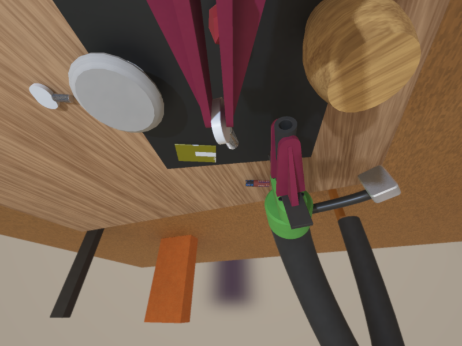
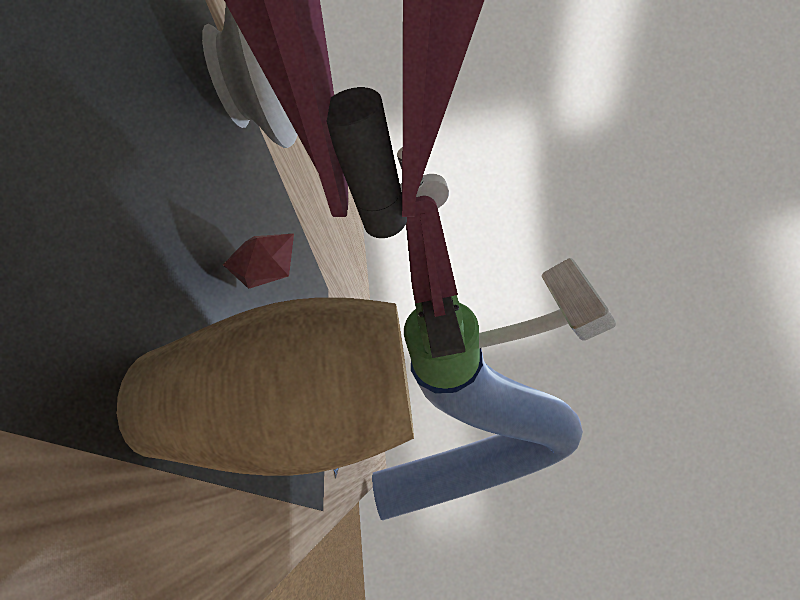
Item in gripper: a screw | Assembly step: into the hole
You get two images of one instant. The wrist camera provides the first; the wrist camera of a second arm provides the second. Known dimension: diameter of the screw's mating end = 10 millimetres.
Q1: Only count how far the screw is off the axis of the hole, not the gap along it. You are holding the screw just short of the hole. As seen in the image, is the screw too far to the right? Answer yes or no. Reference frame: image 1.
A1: No

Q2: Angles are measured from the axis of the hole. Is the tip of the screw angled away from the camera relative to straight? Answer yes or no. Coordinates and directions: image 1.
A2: yes

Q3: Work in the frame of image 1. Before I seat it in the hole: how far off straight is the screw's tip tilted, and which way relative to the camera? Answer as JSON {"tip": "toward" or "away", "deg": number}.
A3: {"tip": "away", "deg": 7}

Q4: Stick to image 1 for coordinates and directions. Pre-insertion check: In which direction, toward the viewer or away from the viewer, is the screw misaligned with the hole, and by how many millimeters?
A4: Toward the viewer, 12.8 mm

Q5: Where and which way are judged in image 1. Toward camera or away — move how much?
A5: 12.8 mm away from the camera.

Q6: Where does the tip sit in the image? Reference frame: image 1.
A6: (233, 144)

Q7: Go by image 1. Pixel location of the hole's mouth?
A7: (285, 124)

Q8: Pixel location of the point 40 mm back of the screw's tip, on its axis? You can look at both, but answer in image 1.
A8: (216, 112)

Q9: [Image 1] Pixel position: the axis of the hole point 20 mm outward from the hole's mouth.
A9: (285, 105)

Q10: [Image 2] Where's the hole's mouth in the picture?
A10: (385, 221)

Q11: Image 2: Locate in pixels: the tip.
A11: (405, 152)

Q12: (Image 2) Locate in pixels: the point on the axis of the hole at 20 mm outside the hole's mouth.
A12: (394, 250)

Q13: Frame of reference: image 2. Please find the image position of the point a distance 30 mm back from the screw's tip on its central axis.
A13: (419, 195)

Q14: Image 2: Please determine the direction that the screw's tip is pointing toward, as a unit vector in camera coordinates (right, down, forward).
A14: [-0.27, -0.41, -0.87]

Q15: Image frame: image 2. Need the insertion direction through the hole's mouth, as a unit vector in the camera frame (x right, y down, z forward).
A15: [-0.17, -0.48, -0.86]

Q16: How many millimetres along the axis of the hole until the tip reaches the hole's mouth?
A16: 2.6 mm

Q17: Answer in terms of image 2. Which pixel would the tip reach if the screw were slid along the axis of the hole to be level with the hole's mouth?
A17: (405, 147)

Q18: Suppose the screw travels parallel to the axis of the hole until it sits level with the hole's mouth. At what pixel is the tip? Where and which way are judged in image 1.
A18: (233, 146)

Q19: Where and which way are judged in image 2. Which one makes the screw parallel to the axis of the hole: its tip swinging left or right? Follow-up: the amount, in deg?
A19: right, 7°

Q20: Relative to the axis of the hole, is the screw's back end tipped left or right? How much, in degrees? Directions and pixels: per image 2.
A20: right, 7°

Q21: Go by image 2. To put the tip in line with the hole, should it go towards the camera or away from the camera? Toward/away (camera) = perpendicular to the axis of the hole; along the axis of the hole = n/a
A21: towards
